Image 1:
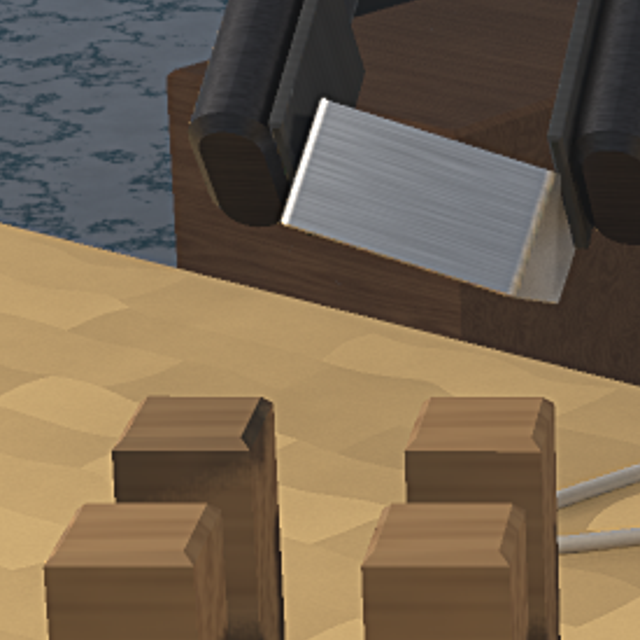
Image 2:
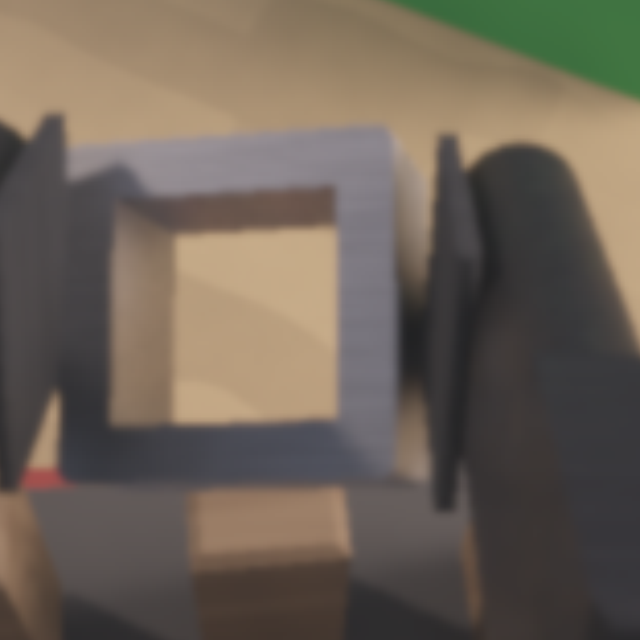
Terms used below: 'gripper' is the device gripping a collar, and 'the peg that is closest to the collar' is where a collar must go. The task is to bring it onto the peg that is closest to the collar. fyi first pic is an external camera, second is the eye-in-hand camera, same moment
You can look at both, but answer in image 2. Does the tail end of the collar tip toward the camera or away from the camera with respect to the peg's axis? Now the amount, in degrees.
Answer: 20° toward
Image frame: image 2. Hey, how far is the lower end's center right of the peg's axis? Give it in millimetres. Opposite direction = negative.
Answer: 1
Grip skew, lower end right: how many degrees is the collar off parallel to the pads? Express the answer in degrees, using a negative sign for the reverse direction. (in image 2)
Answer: 15
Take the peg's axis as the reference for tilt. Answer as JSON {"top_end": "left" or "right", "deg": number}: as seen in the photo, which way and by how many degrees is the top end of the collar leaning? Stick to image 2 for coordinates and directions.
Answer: {"top_end": "left", "deg": 16}
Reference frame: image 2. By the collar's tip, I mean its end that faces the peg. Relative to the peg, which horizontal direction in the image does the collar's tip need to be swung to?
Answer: Left
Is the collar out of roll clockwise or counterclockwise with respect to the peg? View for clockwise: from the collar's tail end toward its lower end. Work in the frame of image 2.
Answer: clockwise
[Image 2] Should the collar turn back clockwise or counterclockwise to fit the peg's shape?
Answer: counterclockwise
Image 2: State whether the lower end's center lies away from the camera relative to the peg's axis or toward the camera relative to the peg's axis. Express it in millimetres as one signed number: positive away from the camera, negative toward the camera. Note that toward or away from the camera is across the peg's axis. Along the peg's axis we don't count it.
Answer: 1
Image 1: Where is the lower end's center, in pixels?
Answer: (423, 265)
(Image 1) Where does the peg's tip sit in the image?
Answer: (444, 526)
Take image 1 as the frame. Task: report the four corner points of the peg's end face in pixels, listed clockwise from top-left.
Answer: (391, 503), (512, 503), (498, 550), (373, 550)
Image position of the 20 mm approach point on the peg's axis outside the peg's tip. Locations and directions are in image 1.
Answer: (439, 386)
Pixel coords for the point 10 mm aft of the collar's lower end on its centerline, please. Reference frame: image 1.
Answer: (447, 192)
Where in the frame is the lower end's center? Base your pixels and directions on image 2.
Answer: (274, 333)
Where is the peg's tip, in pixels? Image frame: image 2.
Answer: (264, 486)
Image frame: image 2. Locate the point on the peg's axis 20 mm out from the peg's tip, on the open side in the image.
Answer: (262, 414)
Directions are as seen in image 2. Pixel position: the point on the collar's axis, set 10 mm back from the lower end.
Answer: (244, 317)
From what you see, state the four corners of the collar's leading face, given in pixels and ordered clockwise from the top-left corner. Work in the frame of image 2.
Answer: (127, 189), (426, 170), (430, 487), (123, 493)
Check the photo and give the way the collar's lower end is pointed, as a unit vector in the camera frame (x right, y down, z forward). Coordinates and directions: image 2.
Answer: [0.20, 0.12, 0.97]
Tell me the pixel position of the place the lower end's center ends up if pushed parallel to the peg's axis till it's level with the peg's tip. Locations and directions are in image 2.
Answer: (275, 480)
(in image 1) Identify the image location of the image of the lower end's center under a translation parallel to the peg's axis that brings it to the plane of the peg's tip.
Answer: (432, 528)
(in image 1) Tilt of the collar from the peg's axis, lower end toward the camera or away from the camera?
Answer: toward
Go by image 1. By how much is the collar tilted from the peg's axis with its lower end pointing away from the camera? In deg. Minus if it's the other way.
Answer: -16
